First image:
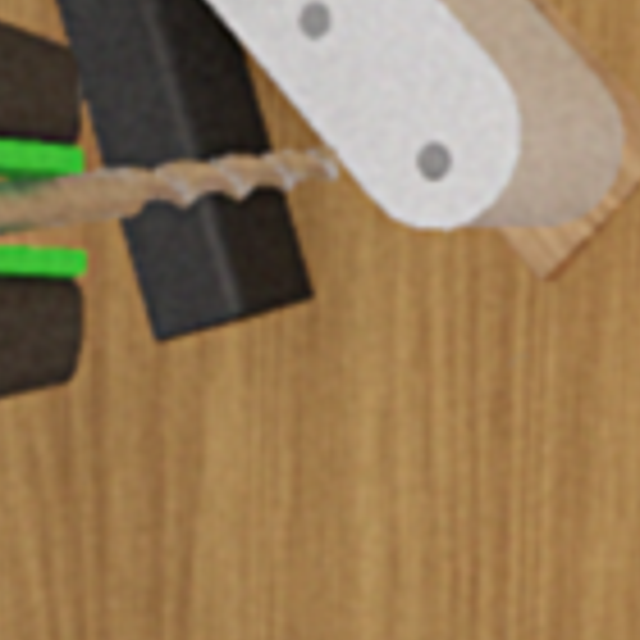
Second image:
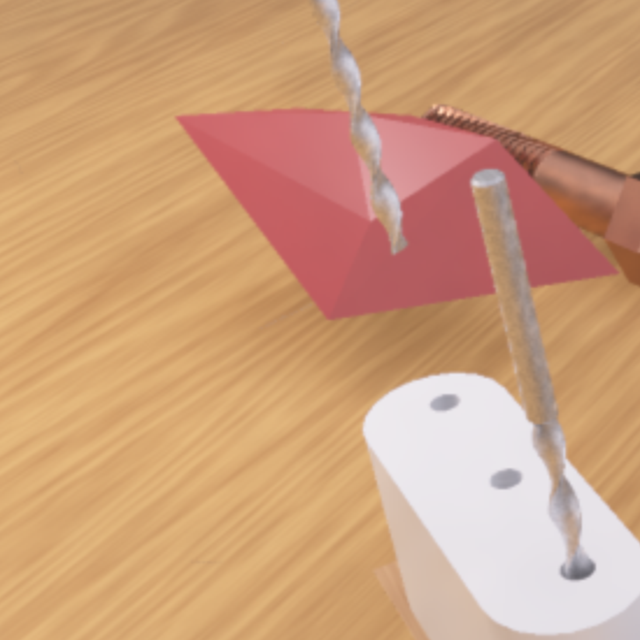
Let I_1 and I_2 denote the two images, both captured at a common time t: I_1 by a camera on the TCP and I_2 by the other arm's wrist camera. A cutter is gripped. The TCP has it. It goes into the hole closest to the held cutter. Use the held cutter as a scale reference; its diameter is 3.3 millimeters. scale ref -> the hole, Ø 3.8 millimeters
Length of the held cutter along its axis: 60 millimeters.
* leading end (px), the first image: [331, 165]
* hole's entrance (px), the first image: [433, 161]
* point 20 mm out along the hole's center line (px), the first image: [320, 155]
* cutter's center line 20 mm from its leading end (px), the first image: [217, 180]
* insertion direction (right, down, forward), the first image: [0.40, -0.03, 0.92]
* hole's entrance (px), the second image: [444, 402]
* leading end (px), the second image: [399, 248]
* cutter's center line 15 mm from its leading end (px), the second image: [362, 130]
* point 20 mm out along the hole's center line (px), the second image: [408, 255]
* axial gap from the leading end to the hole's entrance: 21 mm
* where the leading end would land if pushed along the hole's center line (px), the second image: [436, 398]
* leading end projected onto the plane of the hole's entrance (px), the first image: [447, 170]
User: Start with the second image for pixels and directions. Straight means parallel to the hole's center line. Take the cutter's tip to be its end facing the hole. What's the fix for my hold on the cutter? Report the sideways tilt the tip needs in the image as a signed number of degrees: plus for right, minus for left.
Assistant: -3.2°
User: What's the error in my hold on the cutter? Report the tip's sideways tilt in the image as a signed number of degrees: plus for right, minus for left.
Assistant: 3.2°
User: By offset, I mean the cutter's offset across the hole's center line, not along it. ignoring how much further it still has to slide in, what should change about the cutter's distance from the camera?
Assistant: make it closer
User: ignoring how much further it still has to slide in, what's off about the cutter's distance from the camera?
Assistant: it's too far
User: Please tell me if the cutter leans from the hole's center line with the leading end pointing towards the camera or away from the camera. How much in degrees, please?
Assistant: 7.2° towards
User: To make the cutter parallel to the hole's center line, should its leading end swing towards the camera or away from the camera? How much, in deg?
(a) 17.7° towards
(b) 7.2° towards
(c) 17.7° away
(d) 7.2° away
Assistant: d
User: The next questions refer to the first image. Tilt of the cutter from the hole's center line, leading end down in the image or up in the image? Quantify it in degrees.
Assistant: 4.3° up
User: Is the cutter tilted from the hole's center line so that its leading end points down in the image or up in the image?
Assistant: up
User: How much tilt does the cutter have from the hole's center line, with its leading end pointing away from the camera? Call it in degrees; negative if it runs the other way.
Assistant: 6.6
